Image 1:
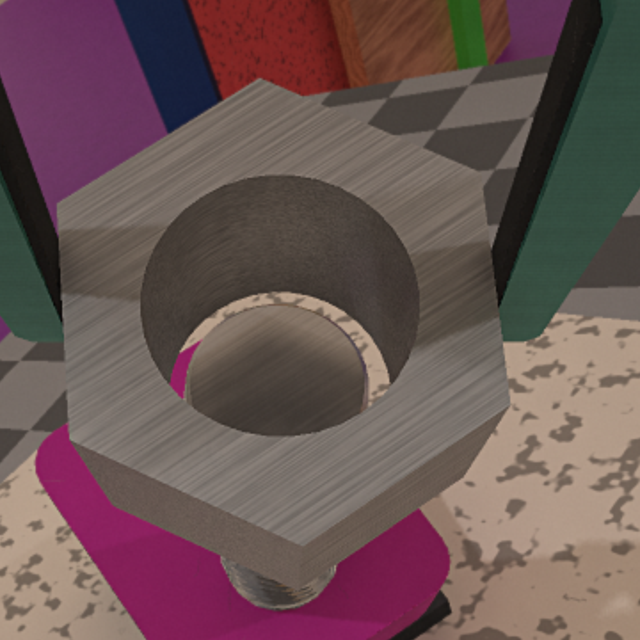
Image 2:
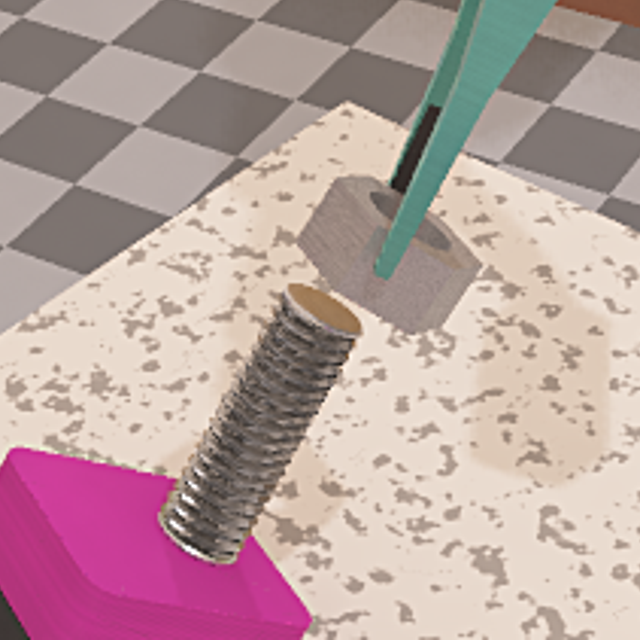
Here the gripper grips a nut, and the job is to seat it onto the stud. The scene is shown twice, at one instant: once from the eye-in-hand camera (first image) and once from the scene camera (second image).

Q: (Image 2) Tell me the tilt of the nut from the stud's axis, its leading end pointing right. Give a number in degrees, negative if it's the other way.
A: -4

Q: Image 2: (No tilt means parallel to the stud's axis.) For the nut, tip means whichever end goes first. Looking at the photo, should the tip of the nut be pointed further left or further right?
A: It should be pointed further right.

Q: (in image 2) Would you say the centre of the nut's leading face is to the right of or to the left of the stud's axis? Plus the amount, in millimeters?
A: 6.8 mm right

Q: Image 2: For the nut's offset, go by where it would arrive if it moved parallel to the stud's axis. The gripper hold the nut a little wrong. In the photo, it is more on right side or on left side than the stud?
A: Right side
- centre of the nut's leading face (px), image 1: (280, 396)
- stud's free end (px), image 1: (277, 383)
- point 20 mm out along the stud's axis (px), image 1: (275, 288)
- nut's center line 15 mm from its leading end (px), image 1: (280, 331)
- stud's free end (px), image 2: (324, 307)
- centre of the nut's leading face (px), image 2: (367, 285)
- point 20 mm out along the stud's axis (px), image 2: (361, 241)
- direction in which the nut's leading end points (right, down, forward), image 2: [-0.52, 0.84, 0.16]
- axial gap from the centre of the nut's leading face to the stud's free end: 10.2 mm
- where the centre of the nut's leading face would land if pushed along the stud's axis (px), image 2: (348, 319)
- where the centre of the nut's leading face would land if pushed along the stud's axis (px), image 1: (280, 435)
